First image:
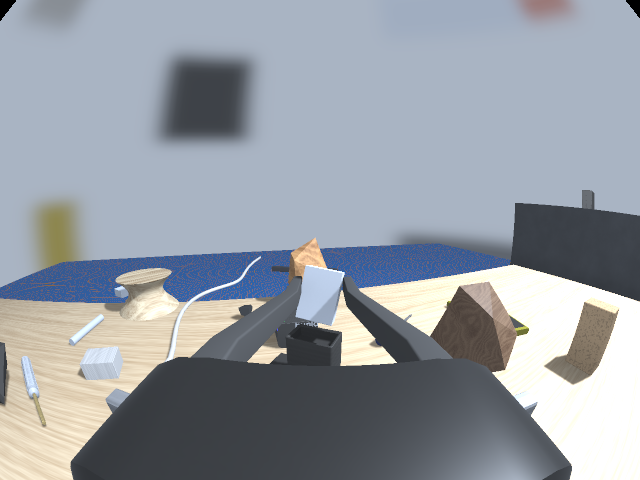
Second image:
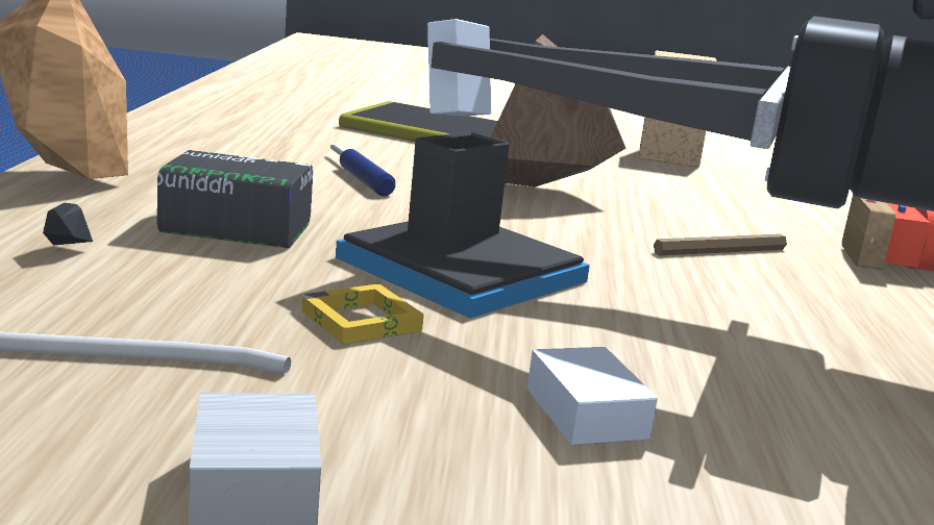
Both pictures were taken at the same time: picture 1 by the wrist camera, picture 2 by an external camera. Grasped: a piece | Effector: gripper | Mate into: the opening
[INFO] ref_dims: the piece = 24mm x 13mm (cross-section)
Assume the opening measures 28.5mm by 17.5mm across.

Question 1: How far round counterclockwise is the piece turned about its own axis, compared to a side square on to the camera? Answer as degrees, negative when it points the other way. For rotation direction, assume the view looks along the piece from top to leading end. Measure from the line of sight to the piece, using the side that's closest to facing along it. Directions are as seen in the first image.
-10
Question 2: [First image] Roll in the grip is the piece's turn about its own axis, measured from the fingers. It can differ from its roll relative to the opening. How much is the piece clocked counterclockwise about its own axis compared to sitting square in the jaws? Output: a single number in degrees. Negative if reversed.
-11
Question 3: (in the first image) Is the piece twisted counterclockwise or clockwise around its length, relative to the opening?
counterclockwise
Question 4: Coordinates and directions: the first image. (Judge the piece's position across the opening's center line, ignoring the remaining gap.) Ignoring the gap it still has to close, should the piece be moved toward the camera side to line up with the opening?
Yes
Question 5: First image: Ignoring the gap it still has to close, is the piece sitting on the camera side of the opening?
No
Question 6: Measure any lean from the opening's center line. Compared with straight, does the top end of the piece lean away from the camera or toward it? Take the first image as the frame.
away
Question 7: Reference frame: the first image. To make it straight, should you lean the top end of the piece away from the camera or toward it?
toward
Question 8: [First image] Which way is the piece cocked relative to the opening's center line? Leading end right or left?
left
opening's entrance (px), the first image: [314, 334]
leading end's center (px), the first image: [315, 319]
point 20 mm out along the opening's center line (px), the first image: [314, 307]
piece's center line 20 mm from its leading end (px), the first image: [321, 290]
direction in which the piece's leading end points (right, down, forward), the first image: [-0.20, 0.98, -0.03]
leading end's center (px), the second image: [461, 114]
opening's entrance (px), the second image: [463, 140]
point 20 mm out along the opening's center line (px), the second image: [468, 89]
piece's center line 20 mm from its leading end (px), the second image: [459, 62]
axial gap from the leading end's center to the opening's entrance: 10.1 mm
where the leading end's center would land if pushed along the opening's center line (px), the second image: [458, 139]
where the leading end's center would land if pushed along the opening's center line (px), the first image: [315, 332]
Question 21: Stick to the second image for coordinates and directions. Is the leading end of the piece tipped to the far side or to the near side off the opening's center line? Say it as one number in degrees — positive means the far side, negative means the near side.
-15
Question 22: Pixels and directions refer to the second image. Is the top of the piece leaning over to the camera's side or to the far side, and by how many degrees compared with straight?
To the far side, 15 degrees.
